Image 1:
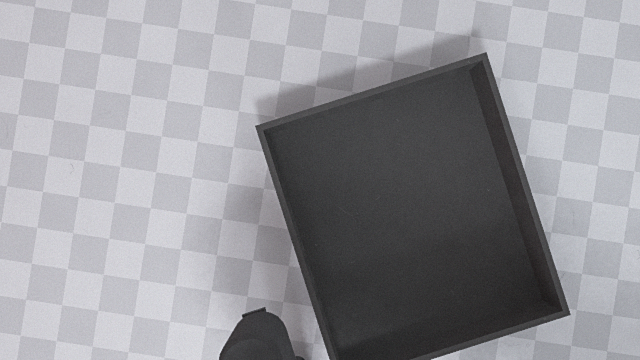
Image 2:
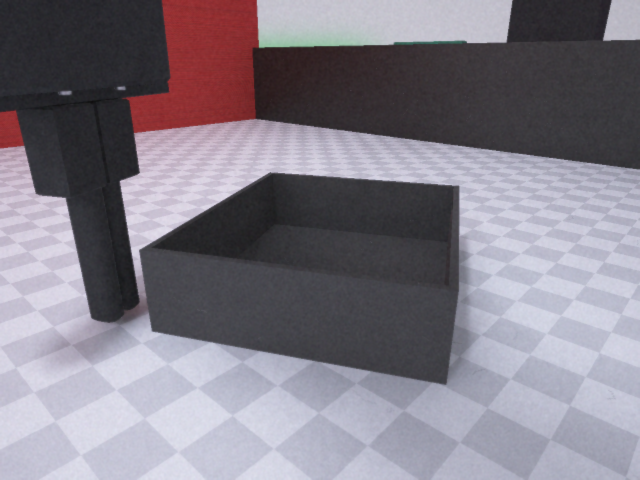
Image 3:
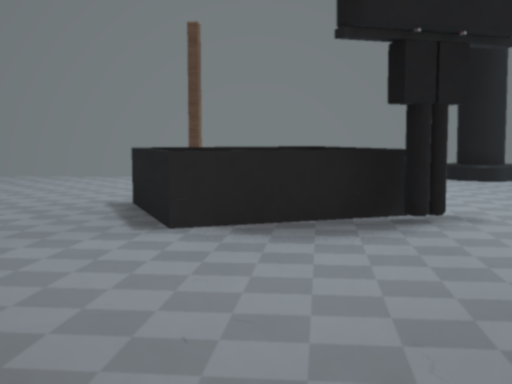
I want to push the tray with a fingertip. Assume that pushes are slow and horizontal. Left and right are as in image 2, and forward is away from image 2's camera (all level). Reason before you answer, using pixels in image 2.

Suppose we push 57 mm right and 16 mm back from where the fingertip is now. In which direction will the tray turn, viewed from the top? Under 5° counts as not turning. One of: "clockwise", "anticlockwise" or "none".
Center of mass: [331, 258]
Path: [116, 311] to [213, 328]
Looking along the push, its line passes 79 mm right of the center of mass.
Pushing on the right turns it counterclockwise.
Answer: anticlockwise
